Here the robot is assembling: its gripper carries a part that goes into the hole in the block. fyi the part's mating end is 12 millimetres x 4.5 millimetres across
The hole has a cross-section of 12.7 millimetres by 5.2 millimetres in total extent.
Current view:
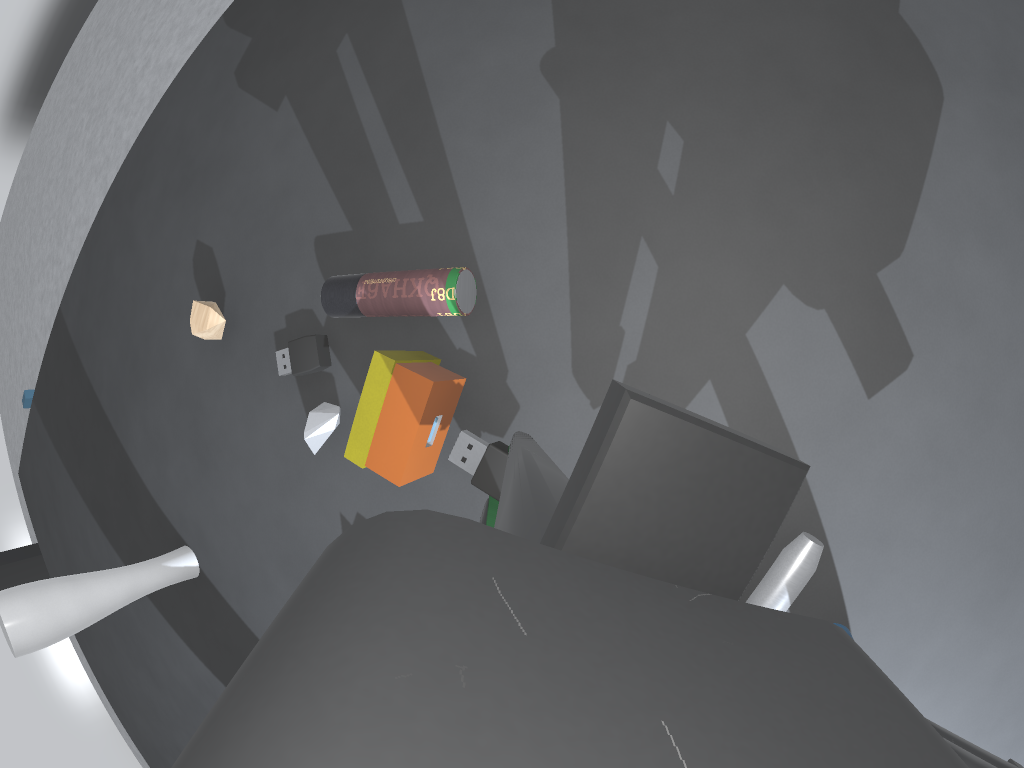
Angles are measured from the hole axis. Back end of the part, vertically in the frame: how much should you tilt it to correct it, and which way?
4°, up
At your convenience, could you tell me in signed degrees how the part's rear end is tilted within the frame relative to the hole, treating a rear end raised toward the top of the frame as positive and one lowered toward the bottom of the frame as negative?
-4°
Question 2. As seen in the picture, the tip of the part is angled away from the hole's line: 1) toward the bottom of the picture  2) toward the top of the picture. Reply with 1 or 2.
2
